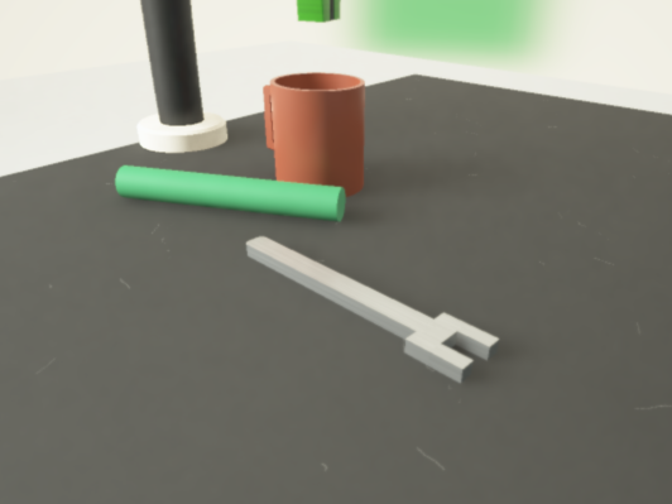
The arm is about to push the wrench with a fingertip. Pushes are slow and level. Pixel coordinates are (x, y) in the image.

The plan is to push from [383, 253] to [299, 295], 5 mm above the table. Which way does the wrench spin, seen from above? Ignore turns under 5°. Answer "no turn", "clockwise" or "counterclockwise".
counterclockwise
